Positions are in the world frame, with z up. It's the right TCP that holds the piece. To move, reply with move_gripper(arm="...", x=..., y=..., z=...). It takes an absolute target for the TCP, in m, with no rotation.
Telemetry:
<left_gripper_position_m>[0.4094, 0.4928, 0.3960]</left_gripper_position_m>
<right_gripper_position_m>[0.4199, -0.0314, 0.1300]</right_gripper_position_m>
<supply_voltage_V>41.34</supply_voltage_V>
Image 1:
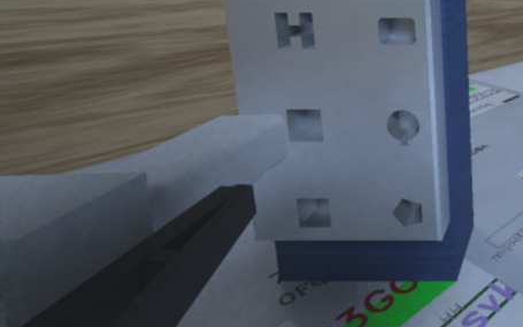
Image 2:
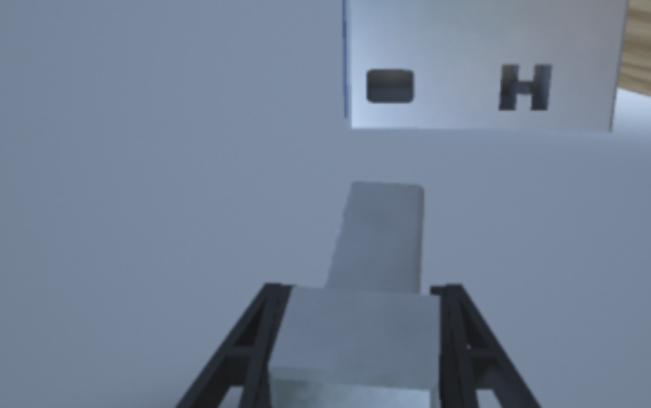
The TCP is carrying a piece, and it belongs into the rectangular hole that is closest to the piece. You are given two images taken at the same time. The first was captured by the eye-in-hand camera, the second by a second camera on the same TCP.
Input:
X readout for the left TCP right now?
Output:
0.4094
